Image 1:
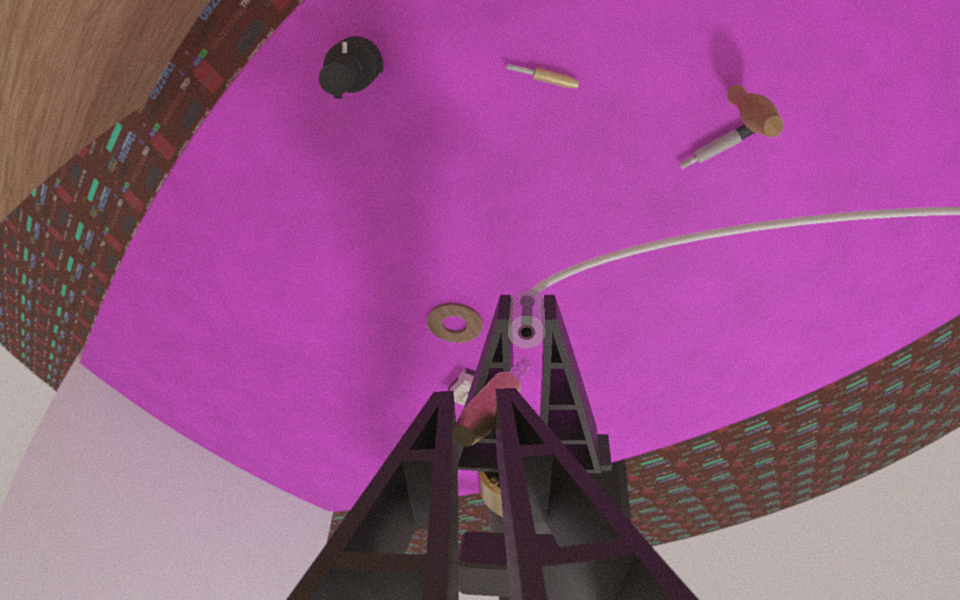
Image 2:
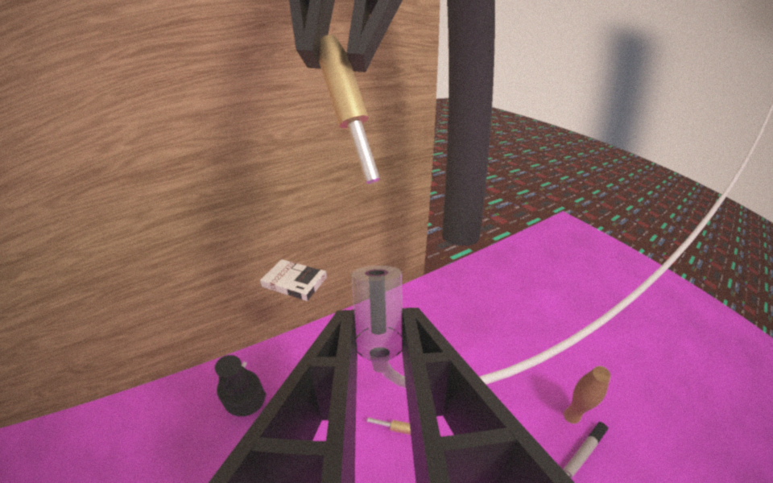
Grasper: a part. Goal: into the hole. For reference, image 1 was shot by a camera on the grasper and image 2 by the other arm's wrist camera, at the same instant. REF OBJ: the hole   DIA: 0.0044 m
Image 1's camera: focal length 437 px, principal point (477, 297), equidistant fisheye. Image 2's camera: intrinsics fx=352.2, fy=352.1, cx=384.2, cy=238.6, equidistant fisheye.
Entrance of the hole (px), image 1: (526, 332)
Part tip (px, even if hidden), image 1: (525, 362)
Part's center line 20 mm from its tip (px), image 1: (503, 388)
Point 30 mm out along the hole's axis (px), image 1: (524, 381)
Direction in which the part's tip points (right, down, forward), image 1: [0.39, -0.22, 0.90]
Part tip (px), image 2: (373, 182)
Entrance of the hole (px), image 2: (376, 272)
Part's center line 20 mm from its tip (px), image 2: (351, 115)
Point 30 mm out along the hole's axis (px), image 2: (372, 161)
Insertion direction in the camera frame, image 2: [0.03, 0.98, 0.22]
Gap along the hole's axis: 24 mm
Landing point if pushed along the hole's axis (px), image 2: (376, 269)
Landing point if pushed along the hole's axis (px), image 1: (526, 325)
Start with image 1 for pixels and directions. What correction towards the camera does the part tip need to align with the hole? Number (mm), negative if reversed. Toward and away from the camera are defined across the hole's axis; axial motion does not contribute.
-3
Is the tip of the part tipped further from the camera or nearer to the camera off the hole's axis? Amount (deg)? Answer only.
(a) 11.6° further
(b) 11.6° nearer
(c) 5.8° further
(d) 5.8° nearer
a
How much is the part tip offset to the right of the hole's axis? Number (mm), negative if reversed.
0
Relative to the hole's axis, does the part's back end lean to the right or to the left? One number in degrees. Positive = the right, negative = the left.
-16.1
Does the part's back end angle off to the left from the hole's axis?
Yes
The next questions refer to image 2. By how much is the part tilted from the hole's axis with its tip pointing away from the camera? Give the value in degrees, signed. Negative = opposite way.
-12.1
